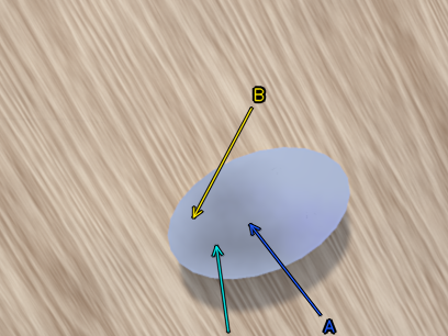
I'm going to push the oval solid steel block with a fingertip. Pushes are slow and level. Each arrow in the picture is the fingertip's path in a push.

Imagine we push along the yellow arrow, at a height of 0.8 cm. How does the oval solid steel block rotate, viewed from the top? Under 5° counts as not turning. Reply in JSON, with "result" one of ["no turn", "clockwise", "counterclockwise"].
{"result": "counterclockwise"}
